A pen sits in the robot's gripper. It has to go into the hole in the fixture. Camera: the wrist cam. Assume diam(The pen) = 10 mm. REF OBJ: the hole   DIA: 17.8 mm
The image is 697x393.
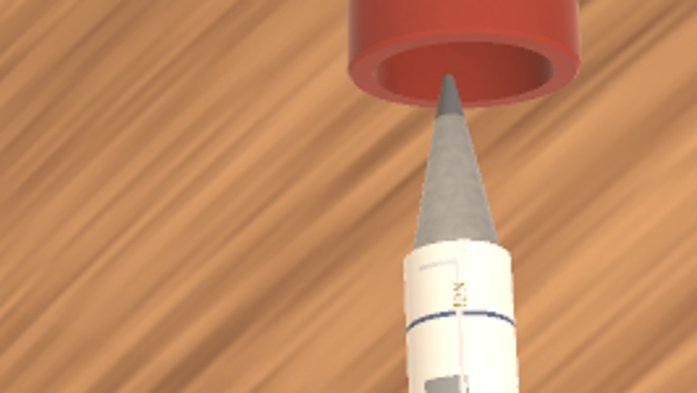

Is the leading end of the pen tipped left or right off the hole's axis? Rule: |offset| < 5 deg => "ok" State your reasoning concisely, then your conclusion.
Leading end at (447, 77)
30 mm back along its center line: (462, 362)
If it were straight, that would be at (455, 375)
The difference has a component of 7.5 px right
At about 10.72 px/mm, that's 7.5 / 10.72 = 0.7 mm
Its tail end leans asin(0.7 / 30) = 1° that way, so its leading end points left
Answer: ok
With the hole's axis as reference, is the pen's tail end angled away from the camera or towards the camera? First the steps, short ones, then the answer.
If it were straight, the pen would be seen about 70° from end-on
It's seen about 60° from end-on
Its tail end leans 70 - 60 = 10° towards the camera, so its leading end points away from the camera
Answer: towards
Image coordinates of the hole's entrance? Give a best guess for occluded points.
(464, 73)
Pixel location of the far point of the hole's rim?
(464, 102)
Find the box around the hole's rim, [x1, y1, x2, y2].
[373, 41, 554, 102]
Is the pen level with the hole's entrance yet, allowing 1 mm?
yes
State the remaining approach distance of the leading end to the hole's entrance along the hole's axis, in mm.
0.2 mm
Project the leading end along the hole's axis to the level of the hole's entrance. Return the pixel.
(447, 74)
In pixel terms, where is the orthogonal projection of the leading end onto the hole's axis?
(464, 75)
